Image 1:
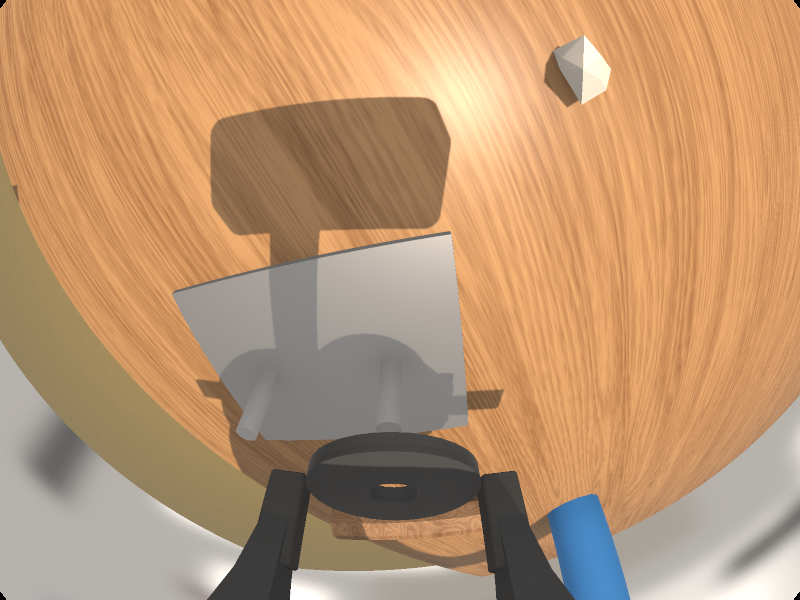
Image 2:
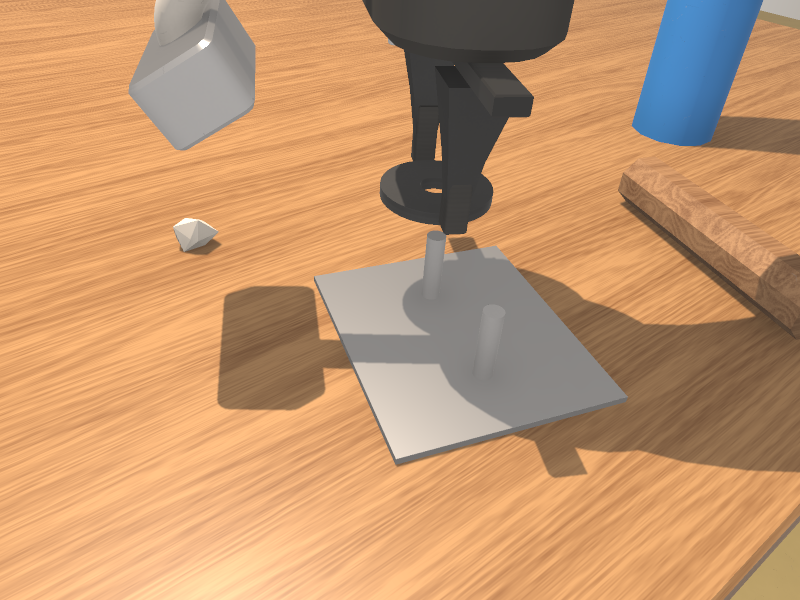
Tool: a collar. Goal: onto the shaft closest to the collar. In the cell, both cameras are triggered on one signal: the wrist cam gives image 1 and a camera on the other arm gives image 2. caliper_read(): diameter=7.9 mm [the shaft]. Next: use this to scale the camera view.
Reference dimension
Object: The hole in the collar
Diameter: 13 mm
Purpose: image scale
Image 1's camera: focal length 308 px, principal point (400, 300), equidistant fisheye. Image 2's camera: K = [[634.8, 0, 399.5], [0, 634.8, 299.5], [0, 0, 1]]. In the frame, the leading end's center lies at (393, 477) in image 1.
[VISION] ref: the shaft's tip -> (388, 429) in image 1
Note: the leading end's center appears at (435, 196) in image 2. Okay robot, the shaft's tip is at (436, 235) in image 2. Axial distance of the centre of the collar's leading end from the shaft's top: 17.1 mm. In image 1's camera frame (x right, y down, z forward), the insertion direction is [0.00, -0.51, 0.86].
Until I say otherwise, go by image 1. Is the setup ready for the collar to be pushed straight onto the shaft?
Yes. It's lined up and straight, so guide it straight on.
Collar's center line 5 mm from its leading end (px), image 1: (393, 494)
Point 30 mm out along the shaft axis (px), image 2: (443, 168)
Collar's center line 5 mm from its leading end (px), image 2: (436, 185)
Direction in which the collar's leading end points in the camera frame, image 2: [-0.05, 0.79, 0.61]
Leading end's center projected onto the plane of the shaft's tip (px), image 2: (431, 233)
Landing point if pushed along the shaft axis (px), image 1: (394, 426)
